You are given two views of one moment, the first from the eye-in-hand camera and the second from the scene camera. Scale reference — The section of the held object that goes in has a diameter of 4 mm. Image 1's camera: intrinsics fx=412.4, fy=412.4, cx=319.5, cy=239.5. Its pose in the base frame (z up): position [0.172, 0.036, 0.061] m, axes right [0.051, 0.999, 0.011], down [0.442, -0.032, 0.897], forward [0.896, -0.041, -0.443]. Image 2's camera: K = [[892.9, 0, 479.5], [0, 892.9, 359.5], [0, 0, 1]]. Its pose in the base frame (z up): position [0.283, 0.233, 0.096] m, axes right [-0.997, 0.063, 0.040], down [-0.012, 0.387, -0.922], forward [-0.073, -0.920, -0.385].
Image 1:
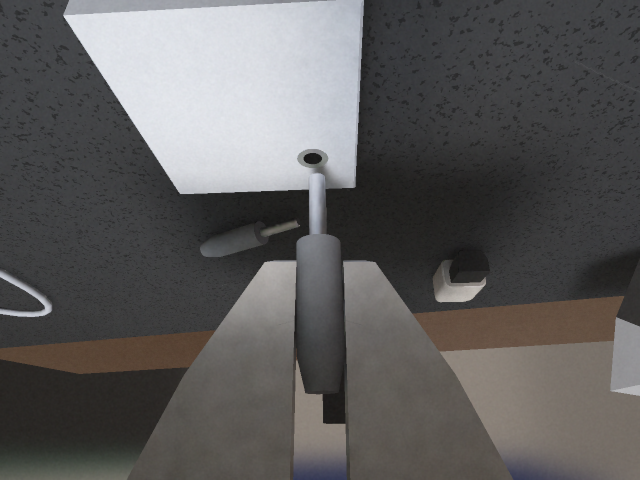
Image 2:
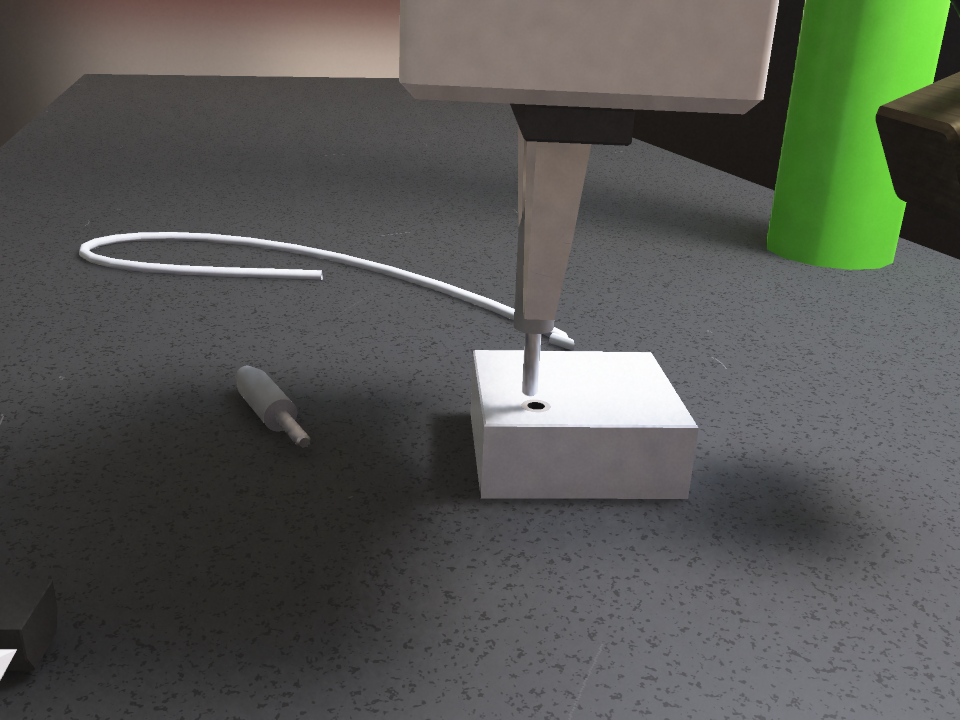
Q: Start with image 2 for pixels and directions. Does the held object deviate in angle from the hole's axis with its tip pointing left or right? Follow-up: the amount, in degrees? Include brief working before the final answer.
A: Tip at (529, 393)
10 mm back along its center line: (531, 357)
If it were straight, that would be at (532, 356)
The difference has a component of 0.3 px left
At about 4.09 px/mm, that's 0.3 / 4.09 = 0.1 mm
Its back end leans asin(0.1 / 10) = 1° that way, so its tip points right
So: 1 degree right

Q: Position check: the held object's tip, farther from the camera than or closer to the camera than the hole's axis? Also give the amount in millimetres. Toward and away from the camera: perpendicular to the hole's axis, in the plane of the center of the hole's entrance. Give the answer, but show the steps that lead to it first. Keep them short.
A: Image 2: tip at (529, 393), hole at (536, 405)
Image 1: tip at (316, 176), hole at (312, 158)
Let g be the gap along the axis, d the offset away from image 2's camera, and s the offset to the right in image 2
s ≈ -1.8 mm
In image 2 it looks 2.9 mm out along the axis: 0.9 g + 0.43 d = 2.9
In image 1 it looks 1.0 mm across the axis (right is positive): -1.0 d + 0.08 s = 1.0
Solving: g = 3.8 mm, d = -1.1 mm
So: 1.1 mm closer

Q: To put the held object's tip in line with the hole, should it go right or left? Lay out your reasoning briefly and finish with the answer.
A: Tip at (529, 393), hole at (536, 405)
Gap along the axis ≈ 3.7 mm
Pushed straight in, it lands at (528, 407)
Its miss has a component of 7.3 px left
Scale that way ≈ 3.98 px/mm
Offset = 7.3 / 3.98 = 1.8 mm
So: right
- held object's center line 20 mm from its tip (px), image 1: (318, 251)
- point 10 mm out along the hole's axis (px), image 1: (312, 193)
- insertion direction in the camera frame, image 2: [-0.04, 0.92, 0.38]
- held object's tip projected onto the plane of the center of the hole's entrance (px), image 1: (316, 163)
